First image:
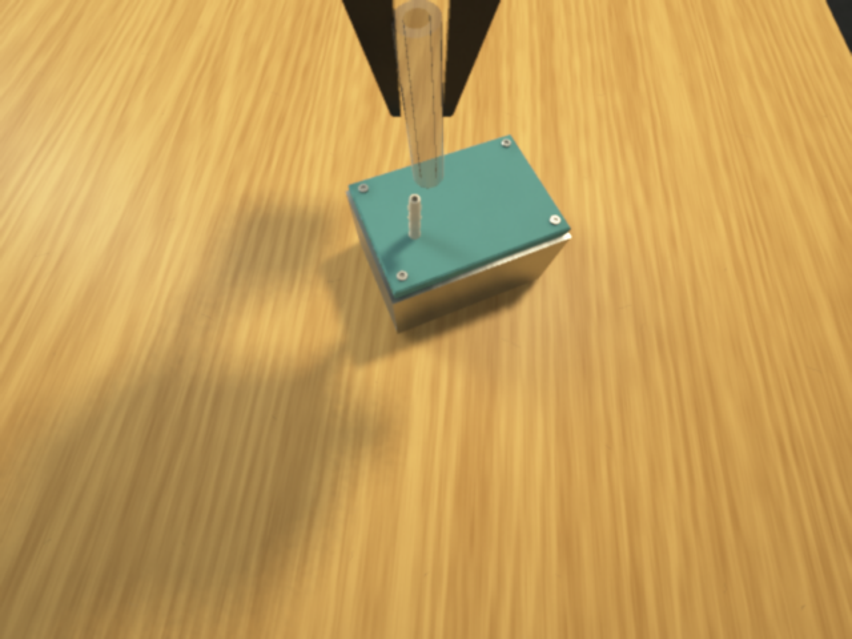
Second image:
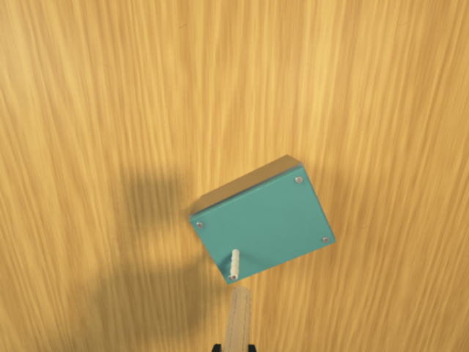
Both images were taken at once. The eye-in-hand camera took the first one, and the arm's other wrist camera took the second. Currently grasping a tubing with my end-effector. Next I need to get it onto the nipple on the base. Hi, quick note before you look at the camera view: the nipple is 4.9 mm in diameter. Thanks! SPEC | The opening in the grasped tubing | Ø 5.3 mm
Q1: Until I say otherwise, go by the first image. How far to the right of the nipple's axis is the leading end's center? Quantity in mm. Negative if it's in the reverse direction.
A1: 4.4

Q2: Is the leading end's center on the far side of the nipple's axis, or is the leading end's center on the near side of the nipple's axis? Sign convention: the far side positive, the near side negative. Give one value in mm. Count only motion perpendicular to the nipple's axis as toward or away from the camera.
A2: 0.3

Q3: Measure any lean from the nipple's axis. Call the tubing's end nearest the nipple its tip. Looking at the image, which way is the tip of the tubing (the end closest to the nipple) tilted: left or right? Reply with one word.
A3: right

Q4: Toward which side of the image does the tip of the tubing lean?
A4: Right

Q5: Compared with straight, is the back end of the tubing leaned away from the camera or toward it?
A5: Toward the camera

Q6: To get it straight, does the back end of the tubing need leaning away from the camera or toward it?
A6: Away from the camera
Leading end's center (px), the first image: [428, 175]
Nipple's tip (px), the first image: [414, 198]
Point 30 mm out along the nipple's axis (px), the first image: [414, 124]
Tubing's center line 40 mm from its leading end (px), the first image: [418, 46]
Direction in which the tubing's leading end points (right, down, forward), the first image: [0.06, 0.25, 0.97]
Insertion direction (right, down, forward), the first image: [-0.03, 0.33, 0.94]
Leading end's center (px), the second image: [241, 293]
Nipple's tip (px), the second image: [234, 277]
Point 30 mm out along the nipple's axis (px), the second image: [230, 333]
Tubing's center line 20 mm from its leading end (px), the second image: [237, 338]
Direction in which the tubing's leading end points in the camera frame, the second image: [0.13, -0.31, 0.94]
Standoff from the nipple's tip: 11.1 mm
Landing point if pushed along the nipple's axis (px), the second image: [241, 276]
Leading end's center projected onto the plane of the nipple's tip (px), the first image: [427, 198]

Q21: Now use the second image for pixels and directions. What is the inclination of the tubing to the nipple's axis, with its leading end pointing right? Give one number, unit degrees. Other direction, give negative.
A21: 4.6

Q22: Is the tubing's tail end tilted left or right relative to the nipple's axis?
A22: Left

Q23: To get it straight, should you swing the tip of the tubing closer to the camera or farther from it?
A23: farther

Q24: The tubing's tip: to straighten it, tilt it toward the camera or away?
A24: Away, by 5.0°.
